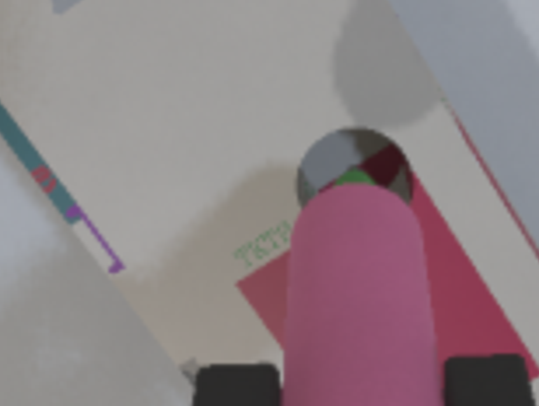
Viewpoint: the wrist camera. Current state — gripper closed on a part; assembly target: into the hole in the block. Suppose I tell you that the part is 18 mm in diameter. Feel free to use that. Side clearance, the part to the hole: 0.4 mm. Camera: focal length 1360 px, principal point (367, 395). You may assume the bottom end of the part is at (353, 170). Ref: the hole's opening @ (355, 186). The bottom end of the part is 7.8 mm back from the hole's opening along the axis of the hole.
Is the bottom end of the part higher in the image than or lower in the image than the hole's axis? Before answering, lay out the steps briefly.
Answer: Leading end at (353, 170), hole at (355, 186)
Gap along the axis ≈ 7.8 mm
Pushed straight in, it lands at (352, 157)
Its miss has a component of 28.3 px toward the top of the picture
Scale that way ≈ 6.22 px/mm
Offset = 28.3 / 6.22 = 4.5 mm
=> higher

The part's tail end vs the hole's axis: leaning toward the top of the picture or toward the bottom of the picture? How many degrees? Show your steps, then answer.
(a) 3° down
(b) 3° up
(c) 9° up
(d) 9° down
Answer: Leading end at (353, 170)
50 mm back along its center line: (359, 334)
If it were straight, that would be at (363, 277)
The difference has a component of 58.1 px toward the bottom of the picture
At about 7.87 px/mm, that's 58.1 / 7.87 = 7.4 mm
Its tail end leans asin(7.4 / 50) = 9° that way, so its leading end points toward the top of the picture
=> d

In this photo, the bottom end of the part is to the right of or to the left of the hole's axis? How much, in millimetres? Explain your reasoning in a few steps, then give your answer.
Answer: Leading end at (353, 170), hole at (355, 186)
Gap along the axis ≈ 7.8 mm
Pushed straight in, it lands at (352, 157)
Its miss has a component of 2.3 px to the left
Scale that way ≈ 6.34 px/mm
Offset = 2.3 / 6.34 = 0.4 mm
=> 0.4 mm left

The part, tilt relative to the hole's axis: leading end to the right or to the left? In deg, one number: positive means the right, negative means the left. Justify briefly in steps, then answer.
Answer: Leading end at (353, 170)
50 mm back along its center line: (359, 334)
If it were straight, that would be at (363, 277)
The difference has a component of 3.8 px to the left
At about 8.36 px/mm, that's 3.8 / 8.36 = 0.5 mm
Its tail end leans asin(0.5 / 50) = 1° that way, so its leading end points to the right
=> 1
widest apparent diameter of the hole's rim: 118 px
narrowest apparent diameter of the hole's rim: 115 px
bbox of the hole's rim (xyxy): [295, 127, 413, 242]
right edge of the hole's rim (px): (414, 185)
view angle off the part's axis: 23°
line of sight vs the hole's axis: 15°
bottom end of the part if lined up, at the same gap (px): (356, 199)
